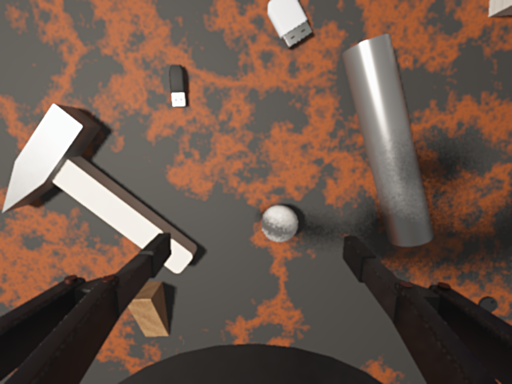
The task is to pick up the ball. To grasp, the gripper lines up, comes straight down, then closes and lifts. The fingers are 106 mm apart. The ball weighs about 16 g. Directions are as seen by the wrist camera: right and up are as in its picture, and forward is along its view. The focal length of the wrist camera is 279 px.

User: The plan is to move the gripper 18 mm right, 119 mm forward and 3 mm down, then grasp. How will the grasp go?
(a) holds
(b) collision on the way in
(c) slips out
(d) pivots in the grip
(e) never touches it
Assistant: a
